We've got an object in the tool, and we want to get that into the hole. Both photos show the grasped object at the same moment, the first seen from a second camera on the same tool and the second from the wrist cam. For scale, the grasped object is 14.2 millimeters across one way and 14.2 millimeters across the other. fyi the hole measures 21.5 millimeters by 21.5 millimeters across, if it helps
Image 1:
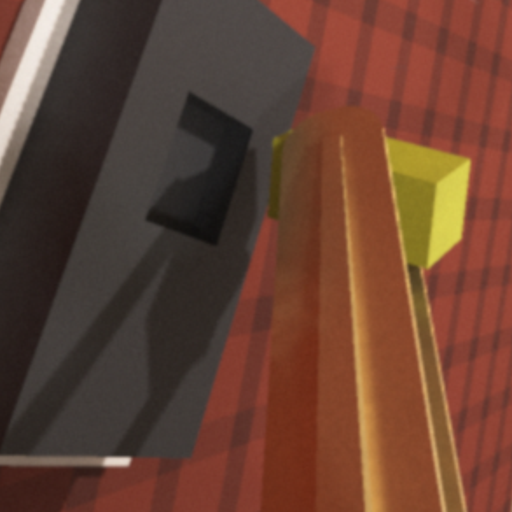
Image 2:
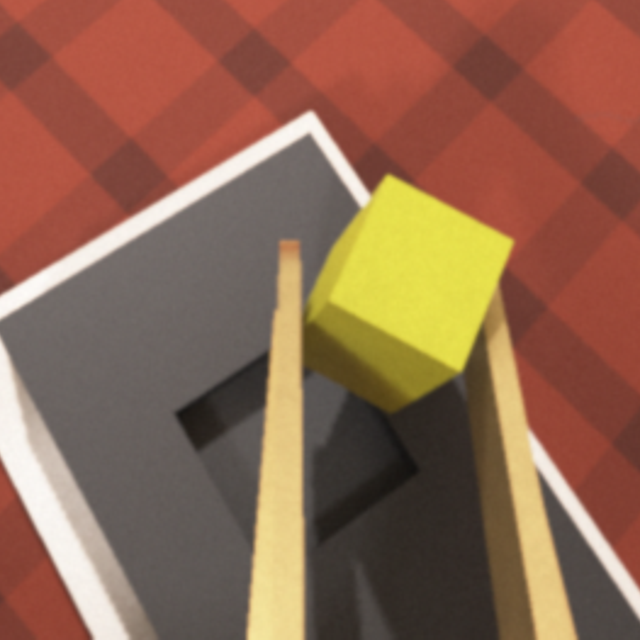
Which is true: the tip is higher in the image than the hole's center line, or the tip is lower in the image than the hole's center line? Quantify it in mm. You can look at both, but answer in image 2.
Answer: 11.6 mm higher

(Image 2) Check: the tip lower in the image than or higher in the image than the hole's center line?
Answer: Higher

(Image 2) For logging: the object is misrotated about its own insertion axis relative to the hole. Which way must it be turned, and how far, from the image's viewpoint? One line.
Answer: clockwise 31 degrees

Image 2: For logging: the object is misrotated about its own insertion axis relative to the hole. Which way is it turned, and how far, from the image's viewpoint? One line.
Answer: counterclockwise 31 degrees

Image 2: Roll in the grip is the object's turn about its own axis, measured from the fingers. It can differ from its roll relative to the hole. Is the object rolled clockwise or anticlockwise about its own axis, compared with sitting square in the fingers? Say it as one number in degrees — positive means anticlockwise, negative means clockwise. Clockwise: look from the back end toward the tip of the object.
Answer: -26

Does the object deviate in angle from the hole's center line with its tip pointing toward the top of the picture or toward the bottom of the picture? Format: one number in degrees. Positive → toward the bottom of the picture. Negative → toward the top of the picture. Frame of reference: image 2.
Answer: -1

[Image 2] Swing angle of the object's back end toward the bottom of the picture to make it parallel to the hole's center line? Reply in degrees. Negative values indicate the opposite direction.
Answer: -1

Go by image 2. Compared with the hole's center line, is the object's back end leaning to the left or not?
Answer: No

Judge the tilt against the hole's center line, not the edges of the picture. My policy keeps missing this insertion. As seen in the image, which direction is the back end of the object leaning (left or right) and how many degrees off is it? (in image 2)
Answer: Right, 4 degrees

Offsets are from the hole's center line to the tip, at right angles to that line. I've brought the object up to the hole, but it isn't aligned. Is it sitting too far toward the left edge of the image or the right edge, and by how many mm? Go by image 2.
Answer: The right edge, 6.9 mm
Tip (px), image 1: (291, 166)
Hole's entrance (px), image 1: (203, 171)
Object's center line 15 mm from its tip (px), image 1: (367, 188)
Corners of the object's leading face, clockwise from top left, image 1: (273, 138), (315, 118), (309, 192), (267, 217)
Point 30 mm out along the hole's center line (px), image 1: (359, 207)
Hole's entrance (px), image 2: (296, 442)
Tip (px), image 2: (361, 327)
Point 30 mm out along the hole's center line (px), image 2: (322, 402)
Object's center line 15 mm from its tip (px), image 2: (389, 301)
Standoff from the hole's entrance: 9.2 mm
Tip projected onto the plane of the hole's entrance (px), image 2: (352, 343)
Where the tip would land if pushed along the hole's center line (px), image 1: (249, 157)

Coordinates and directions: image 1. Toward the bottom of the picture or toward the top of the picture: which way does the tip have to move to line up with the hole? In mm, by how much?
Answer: 4.1 mm down

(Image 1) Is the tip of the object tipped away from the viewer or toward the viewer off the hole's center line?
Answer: Toward

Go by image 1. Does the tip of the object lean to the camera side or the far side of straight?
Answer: It leans to the camera side, by 3°.
